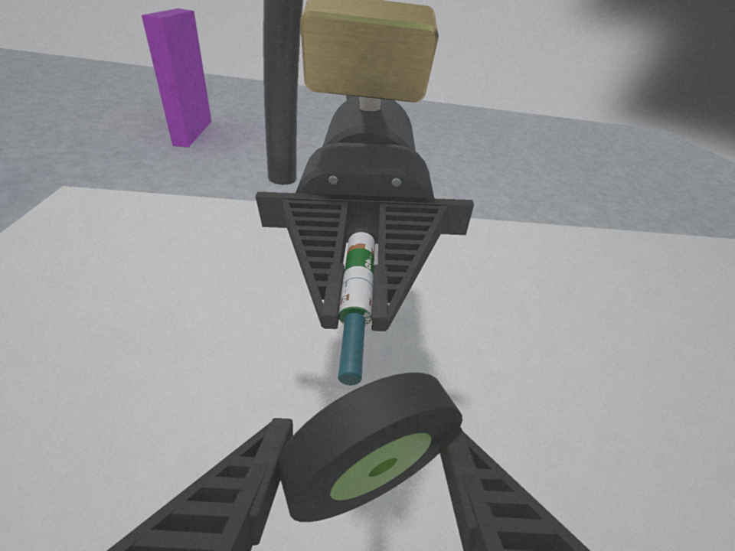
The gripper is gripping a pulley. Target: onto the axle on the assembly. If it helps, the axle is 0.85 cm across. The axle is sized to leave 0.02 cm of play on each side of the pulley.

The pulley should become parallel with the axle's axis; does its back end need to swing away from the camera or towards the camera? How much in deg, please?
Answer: Away, 2°

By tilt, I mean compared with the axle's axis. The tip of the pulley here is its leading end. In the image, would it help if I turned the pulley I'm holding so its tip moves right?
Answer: Yes

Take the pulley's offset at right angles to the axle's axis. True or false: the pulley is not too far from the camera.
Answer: True

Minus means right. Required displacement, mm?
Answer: 6.0 mm

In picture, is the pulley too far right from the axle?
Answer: Yes

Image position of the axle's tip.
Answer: (349,380)

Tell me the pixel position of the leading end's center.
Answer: (365,429)

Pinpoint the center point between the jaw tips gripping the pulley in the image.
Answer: (366,434)

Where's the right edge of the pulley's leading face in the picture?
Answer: (437,395)

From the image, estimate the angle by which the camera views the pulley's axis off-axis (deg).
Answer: 69°

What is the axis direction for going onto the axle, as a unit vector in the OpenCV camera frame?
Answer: [0.04, -0.68, 0.73]

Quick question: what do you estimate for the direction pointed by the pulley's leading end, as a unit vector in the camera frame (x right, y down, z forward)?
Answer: [-0.43, -0.61, 0.66]

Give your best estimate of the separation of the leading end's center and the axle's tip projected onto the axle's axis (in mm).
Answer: 18.7 mm

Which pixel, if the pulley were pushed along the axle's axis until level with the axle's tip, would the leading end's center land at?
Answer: (367,373)

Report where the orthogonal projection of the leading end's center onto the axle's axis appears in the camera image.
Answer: (344,434)

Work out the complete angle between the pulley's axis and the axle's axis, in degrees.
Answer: 28°
